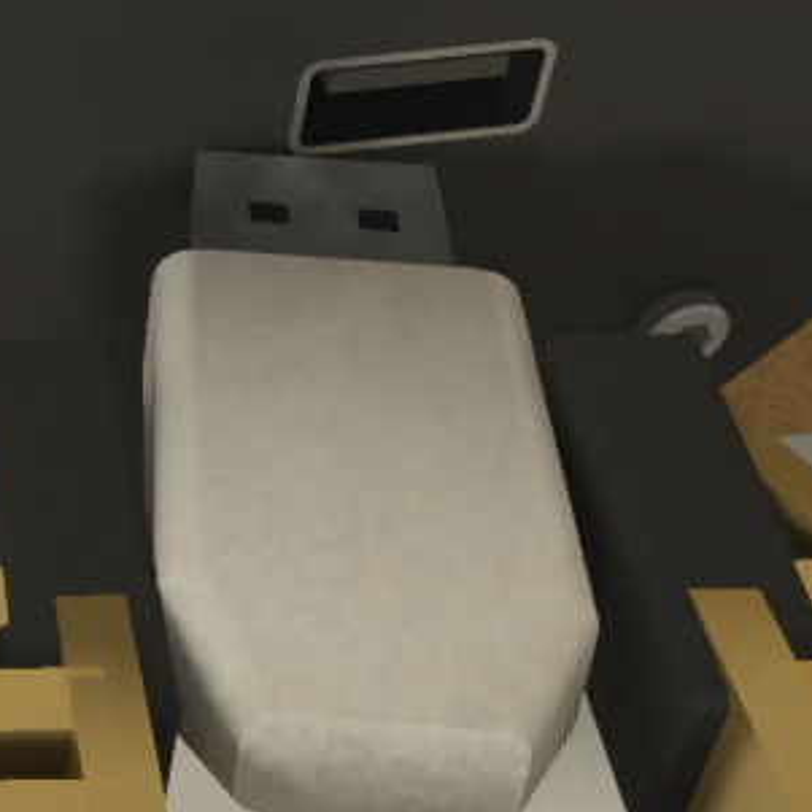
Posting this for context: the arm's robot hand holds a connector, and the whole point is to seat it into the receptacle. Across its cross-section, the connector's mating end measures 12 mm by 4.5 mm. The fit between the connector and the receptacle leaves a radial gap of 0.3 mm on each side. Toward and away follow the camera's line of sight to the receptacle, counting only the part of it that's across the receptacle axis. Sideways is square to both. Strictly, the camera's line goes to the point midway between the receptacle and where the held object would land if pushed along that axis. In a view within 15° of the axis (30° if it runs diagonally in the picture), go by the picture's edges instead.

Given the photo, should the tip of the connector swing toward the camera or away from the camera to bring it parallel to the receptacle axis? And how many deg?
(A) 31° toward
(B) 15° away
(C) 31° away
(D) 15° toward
D
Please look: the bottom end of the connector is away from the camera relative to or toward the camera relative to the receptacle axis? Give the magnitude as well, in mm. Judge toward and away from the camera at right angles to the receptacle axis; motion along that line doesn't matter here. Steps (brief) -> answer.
Tip at (310, 192), receptacle at (421, 97)
Gap along the axis ≈ 2.0 mm
Pushed straight in, it lands at (297, 167)
Its miss has a component of 4.1 px away from the camera
Scale that way ≈ 13.58 px/mm
Offset = 4.1 / 13.58 = 0.3 mm
=> away, 0.3 mm
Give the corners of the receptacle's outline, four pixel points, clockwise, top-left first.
(311, 69), (548, 45), (527, 123), (297, 147)
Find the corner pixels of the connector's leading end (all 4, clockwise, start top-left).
(197, 147), (435, 163), (422, 236), (189, 220)
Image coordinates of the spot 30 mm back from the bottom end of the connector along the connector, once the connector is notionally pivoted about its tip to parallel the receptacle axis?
(550, 654)
